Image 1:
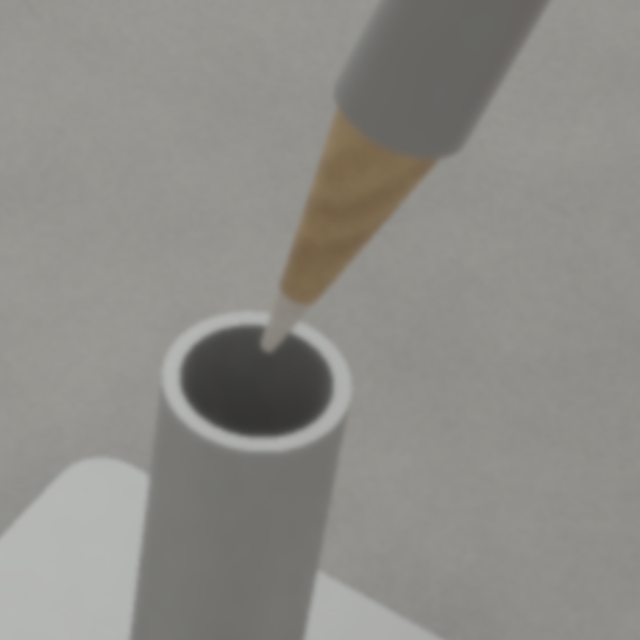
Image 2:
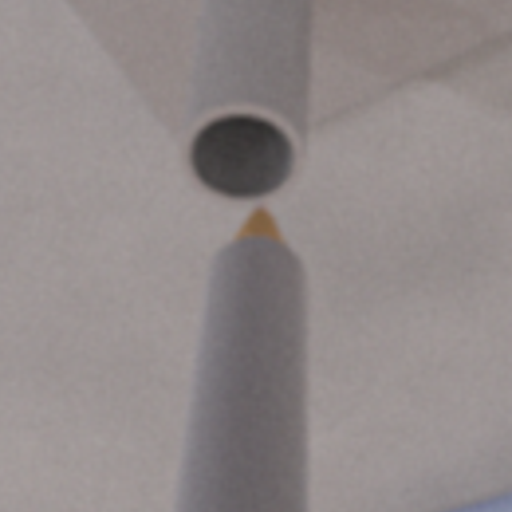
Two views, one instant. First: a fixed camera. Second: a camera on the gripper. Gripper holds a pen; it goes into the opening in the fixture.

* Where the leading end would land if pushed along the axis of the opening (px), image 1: [257, 408]
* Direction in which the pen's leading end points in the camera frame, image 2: [0.00, -0.42, 0.91]
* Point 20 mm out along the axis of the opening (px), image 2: [231, 264]
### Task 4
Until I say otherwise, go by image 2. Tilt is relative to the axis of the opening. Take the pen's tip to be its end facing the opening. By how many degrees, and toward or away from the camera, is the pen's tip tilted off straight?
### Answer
18 degrees, away from the camera.
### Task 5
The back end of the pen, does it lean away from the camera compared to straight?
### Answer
No
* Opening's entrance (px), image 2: [242, 157]
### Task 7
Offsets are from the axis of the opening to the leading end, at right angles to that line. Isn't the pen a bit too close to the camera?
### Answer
No
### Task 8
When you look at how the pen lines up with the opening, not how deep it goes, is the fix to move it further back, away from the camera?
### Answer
No
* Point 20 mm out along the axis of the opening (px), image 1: [283, 208]
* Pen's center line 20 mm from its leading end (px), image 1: [373, 159]
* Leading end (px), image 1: [267, 346]
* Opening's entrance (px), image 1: [256, 380]
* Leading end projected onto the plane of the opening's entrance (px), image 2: [265, 166]
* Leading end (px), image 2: [262, 204]
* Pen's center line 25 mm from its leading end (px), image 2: [256, 285]
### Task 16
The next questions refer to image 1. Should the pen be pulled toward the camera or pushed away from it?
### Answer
pushed
